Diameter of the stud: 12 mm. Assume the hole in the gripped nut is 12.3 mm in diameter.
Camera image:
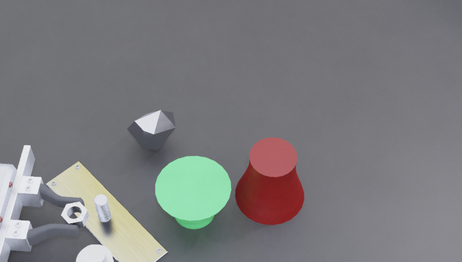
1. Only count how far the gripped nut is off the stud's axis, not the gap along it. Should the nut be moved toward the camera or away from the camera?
away from the camera
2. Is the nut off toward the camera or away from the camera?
toward the camera
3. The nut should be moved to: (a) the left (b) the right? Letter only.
b
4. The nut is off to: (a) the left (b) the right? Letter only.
a
